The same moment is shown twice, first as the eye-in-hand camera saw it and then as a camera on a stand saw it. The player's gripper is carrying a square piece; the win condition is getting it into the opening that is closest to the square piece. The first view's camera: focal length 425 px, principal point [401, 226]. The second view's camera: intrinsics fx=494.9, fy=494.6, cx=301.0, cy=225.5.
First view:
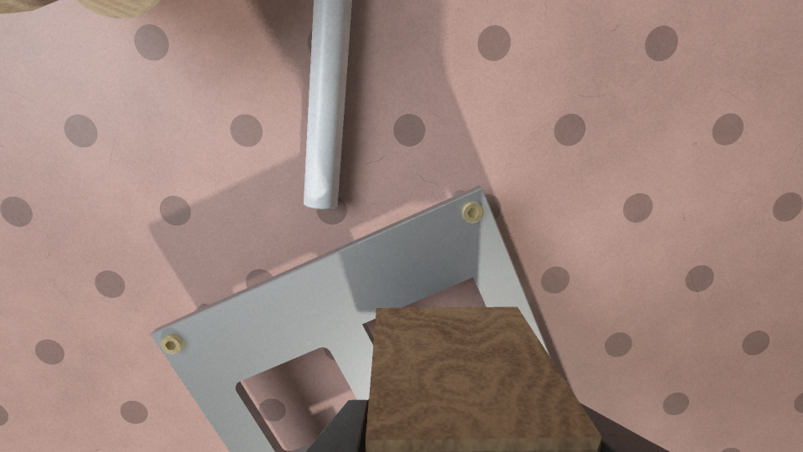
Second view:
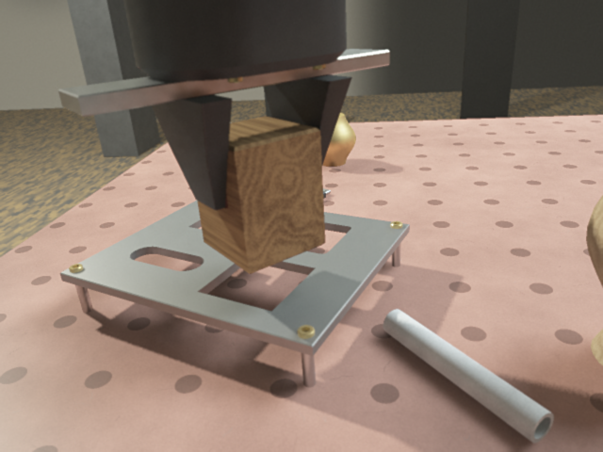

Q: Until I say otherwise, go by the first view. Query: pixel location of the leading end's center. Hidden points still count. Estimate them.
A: [444, 367]

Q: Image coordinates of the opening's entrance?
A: [440, 350]

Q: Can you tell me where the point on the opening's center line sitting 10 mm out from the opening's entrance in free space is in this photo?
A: [444, 367]

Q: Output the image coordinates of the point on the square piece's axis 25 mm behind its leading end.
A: [458, 431]

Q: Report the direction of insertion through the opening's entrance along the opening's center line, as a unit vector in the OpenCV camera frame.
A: [-0.02, -0.25, 0.97]

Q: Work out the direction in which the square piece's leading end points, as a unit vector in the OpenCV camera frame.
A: [-0.02, -0.25, 0.97]

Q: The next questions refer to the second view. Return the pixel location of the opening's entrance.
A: [258, 279]

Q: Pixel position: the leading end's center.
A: [263, 244]

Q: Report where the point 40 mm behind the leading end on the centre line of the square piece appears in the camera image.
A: [254, 154]

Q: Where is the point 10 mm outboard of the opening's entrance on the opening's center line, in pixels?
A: [255, 260]

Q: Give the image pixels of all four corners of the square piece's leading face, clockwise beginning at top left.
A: [207, 244], [274, 221], [321, 245], [250, 274]

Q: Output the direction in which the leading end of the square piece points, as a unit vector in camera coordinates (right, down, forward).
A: [0.06, 0.91, 0.41]

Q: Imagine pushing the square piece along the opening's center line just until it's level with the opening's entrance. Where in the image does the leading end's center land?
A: [267, 283]

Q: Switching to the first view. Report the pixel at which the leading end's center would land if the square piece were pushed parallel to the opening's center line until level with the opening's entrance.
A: [437, 332]

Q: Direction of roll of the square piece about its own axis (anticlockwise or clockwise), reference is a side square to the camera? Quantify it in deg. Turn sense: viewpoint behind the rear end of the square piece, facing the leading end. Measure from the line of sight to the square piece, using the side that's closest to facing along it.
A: Clockwise, 12°

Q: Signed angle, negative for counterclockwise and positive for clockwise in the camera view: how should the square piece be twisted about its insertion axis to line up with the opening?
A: -24°

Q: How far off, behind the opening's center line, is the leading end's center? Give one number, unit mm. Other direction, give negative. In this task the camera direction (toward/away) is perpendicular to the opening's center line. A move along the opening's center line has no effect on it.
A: -6.4

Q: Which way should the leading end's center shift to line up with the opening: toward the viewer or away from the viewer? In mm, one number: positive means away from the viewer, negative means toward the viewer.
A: +6.4

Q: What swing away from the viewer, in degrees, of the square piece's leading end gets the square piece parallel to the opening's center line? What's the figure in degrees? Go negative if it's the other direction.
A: 0

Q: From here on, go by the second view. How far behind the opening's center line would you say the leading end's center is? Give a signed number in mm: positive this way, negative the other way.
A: -4.9

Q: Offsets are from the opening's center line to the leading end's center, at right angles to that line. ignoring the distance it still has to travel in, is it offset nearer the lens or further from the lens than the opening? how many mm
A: nearer the lens, 4.9 mm
